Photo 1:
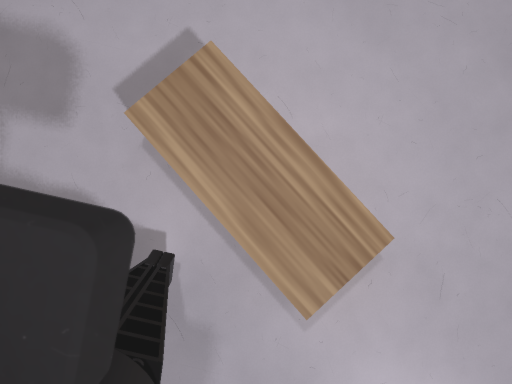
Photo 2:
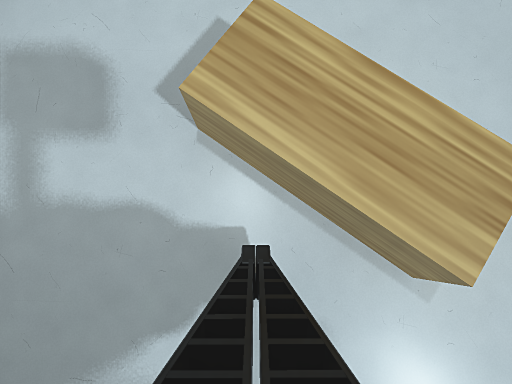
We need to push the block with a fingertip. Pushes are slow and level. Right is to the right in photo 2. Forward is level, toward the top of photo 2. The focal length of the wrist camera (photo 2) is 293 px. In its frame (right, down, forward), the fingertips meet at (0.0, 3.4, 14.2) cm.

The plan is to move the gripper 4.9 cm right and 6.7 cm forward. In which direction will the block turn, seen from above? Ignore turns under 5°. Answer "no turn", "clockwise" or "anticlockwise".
no turn

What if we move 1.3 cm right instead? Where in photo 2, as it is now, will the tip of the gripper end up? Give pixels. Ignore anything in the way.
(283, 262)

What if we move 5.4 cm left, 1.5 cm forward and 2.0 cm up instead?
(130, 228)

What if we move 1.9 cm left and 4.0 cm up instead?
(202, 266)
